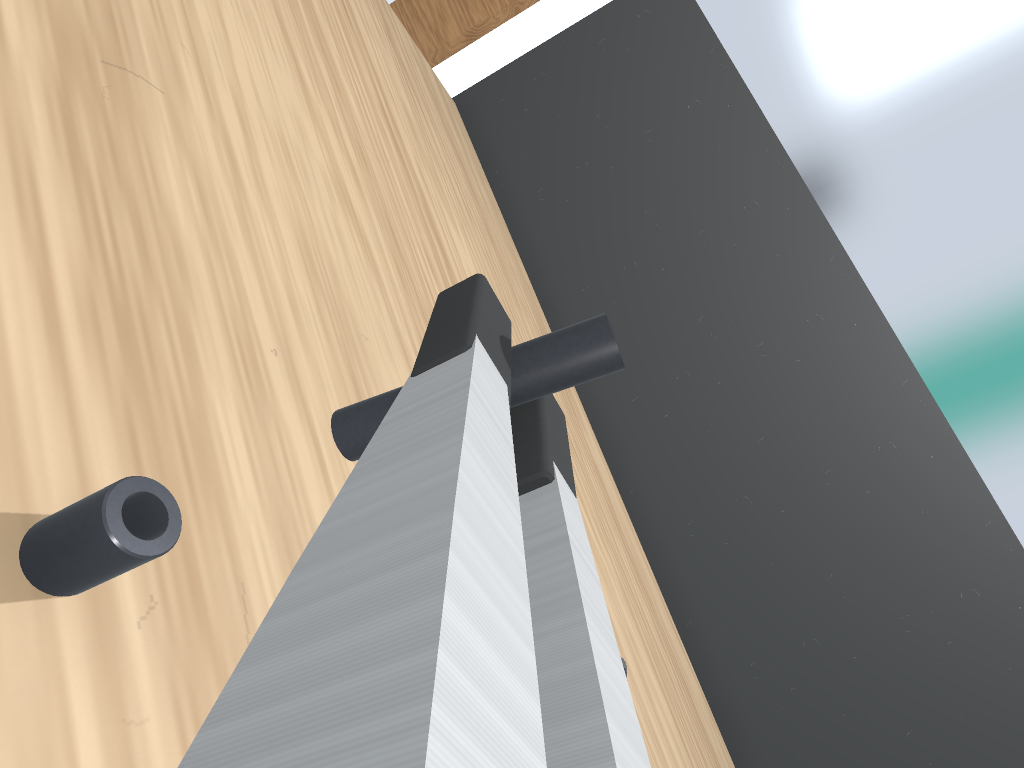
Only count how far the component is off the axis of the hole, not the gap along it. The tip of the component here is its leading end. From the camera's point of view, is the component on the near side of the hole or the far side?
The near side.
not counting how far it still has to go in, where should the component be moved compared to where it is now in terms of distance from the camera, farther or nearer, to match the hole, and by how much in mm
farther, 2 mm
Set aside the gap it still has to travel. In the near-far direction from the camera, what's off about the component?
It's too near the camera.
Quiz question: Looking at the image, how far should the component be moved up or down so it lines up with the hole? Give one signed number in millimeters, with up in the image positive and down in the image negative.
+3 mm
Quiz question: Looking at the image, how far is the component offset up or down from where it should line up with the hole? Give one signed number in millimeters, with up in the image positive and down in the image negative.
-3 mm
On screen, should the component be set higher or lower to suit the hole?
higher
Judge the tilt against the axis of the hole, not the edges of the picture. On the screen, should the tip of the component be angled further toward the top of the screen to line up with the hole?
No
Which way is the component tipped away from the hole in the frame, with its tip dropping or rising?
rising
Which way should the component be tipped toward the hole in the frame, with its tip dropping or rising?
dropping
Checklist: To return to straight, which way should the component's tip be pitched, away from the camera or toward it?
The tip should be pitched 2° away from the camera.
